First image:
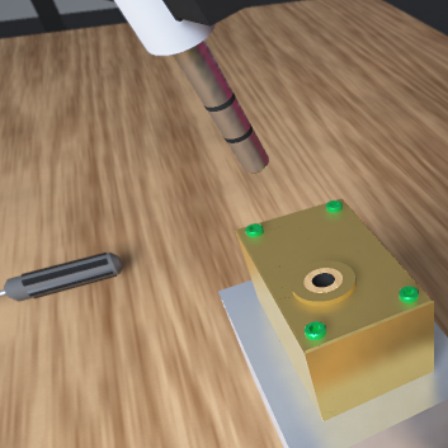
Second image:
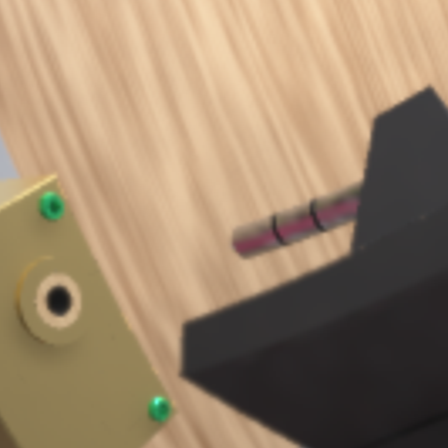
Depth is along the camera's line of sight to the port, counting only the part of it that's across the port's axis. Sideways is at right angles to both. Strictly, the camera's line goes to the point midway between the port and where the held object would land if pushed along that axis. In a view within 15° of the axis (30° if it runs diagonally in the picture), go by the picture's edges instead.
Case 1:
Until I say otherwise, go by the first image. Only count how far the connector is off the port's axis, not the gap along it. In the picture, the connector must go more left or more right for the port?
More right

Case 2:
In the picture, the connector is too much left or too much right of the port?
Too much left

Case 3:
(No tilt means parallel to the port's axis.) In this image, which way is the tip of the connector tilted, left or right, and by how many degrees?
Right, 13 degrees

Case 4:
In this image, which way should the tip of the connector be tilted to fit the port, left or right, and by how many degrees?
Left, 13 degrees

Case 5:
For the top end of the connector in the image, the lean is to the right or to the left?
left

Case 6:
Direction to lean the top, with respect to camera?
Away from the camera.

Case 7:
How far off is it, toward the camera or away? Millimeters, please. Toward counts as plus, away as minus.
+8.3 mm

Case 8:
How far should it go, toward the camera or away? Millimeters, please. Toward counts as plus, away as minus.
-8.3 mm
